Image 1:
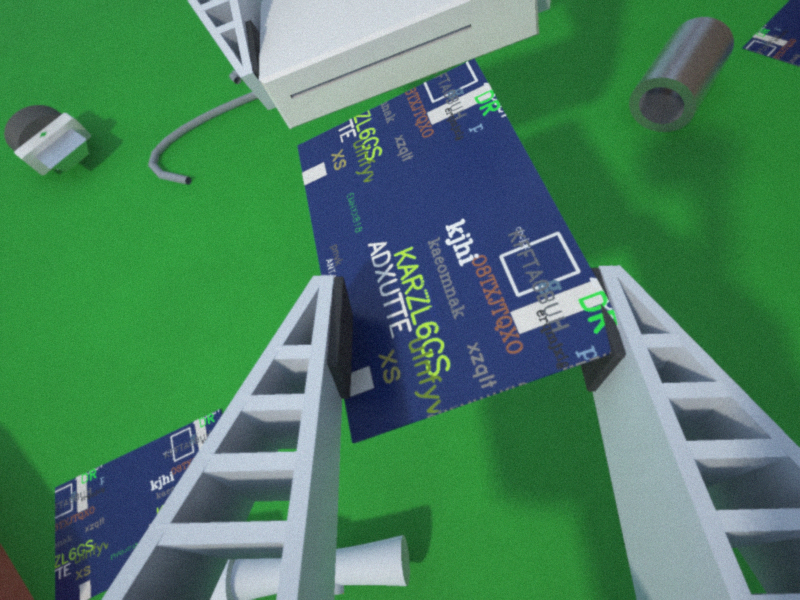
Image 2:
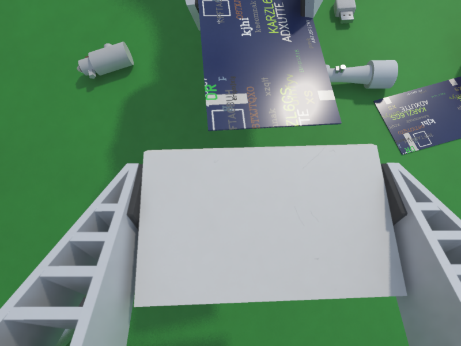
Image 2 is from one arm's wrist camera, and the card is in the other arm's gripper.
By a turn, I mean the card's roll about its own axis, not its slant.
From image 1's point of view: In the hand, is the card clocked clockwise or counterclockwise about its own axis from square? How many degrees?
18° counterclockwise
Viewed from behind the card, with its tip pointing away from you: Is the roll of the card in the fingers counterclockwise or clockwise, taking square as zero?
Counterclockwise
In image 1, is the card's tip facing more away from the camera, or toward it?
Away
